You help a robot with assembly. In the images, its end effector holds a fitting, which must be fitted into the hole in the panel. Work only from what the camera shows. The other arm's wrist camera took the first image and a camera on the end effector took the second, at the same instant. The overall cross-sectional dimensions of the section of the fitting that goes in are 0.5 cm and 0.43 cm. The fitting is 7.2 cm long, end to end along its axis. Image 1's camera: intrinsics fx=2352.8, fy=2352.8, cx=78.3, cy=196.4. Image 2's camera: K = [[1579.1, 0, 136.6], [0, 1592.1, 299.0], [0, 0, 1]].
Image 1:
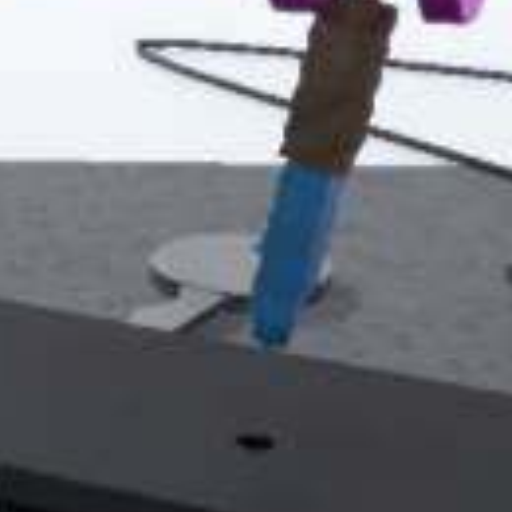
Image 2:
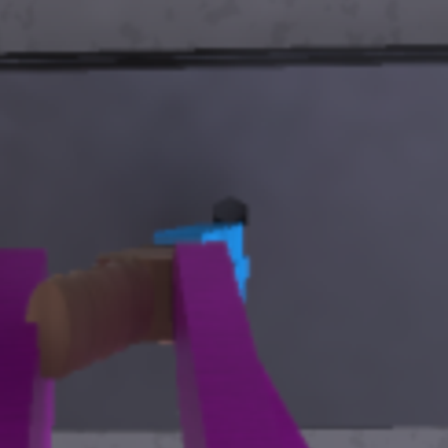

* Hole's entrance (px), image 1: (254,442)
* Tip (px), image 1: (271,337)
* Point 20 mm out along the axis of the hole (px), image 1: (266,282)
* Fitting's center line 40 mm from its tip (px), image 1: (346,54)
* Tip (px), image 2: (230,267)
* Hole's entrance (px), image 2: (229,215)
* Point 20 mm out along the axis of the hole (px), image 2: (233,265)
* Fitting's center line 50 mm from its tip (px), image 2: (121,305)
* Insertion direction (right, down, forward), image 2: [0.03, -0.34, 0.94]
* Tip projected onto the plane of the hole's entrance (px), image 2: (228,236)
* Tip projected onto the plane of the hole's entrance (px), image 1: (264,433)

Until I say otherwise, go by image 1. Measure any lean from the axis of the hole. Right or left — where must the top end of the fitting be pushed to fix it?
It must be pushed to the left.

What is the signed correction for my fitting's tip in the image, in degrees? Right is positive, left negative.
8°

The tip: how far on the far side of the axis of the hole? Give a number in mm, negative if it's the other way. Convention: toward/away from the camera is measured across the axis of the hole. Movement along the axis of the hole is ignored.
3

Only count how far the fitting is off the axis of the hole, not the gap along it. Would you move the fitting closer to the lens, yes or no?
Yes

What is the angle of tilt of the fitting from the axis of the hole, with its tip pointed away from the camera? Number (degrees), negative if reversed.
18

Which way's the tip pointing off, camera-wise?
Away from the camera.
